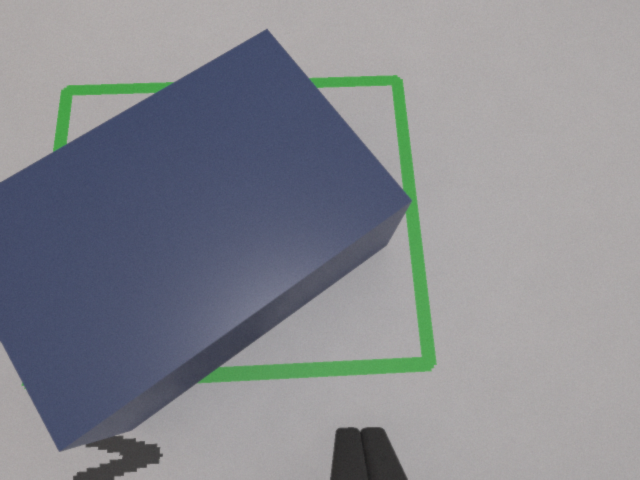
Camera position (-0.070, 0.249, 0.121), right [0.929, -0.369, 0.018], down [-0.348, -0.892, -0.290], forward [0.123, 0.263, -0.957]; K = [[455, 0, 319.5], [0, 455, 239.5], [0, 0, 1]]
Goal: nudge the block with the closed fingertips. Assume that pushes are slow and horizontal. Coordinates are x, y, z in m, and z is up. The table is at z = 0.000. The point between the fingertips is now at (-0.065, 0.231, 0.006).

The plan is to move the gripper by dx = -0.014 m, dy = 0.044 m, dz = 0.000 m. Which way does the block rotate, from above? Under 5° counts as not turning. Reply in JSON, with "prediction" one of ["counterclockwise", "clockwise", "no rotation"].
{"prediction": "no rotation"}
